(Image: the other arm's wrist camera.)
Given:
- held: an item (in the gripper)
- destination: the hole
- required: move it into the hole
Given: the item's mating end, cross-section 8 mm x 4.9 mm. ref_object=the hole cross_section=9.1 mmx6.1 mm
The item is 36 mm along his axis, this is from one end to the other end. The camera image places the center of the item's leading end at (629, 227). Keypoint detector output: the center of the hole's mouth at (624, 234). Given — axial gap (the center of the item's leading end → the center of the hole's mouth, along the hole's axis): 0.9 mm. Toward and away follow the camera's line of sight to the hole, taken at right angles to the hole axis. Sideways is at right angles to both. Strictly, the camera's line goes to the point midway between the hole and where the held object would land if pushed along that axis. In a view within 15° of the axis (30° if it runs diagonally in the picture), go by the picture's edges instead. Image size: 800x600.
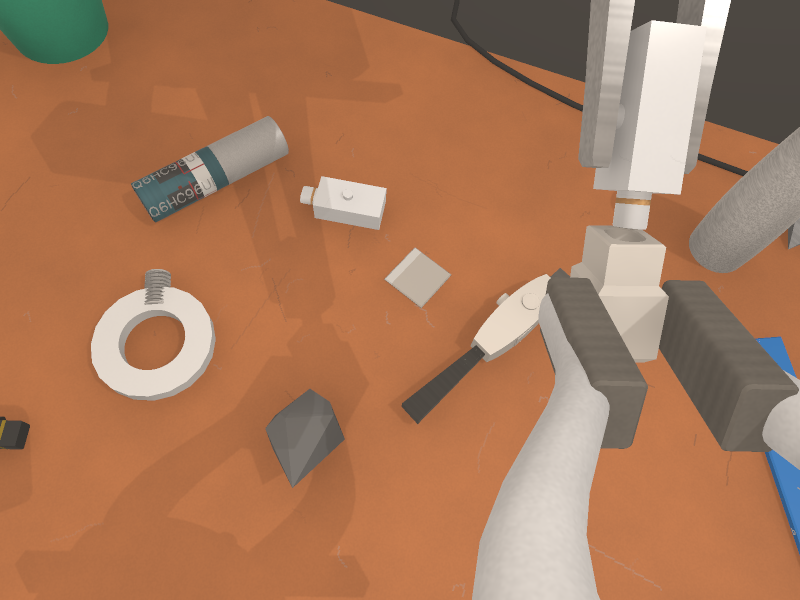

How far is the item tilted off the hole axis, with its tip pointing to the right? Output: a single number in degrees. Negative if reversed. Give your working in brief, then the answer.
Tip at (629, 227)
30 mm back along its center line: (652, 65)
If it were straight, that would be at (656, 61)
The difference has a component of 3.3 px to the left
At about 5.92 px/mm, that's 3.3 / 5.92 = 0.6 mm
Its back end leans asin(0.6 / 30) = 1° that way, so its tip points to the right
Final answer: 1
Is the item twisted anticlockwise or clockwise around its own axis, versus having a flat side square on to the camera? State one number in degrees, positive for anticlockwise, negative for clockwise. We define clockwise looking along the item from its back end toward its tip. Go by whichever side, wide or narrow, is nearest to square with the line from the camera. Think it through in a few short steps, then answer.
Across its tip, its midline runs from (617, 226) to (640, 228)
Square to the camera, that would run from (616, 226) to (642, 228)
So it's rolled about 26° anticlockwise
Final answer: 26
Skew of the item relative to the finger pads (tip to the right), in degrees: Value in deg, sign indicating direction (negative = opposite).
0
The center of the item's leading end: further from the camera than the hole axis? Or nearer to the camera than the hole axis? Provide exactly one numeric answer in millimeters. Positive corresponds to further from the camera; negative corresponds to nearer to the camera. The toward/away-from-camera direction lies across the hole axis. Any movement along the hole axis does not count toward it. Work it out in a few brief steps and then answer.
Tip at (629, 227), hole at (624, 234)
Gap along the axis ≈ 0.9 mm
Pushed straight in, it lands at (628, 232)
Its miss has a component of 2.7 px further from the camera
Scale that way ≈ 1.34 px/mm
Offset = 2.7 / 1.34 = 2.0 mm
Final answer: 2.0
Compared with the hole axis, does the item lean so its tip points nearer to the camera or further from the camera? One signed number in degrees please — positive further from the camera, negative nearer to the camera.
-12
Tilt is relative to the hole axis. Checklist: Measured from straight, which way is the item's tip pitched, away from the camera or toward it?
The tip is pitched 12° toward the camera.
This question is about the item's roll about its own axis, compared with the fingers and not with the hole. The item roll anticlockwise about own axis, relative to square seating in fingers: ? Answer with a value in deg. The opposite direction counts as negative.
4
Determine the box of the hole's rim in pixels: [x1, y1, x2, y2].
[605, 228, 644, 241]
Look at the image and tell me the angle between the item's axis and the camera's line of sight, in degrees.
88 deg
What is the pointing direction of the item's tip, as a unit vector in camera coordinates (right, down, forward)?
[-0.08, 0.98, 0.18]
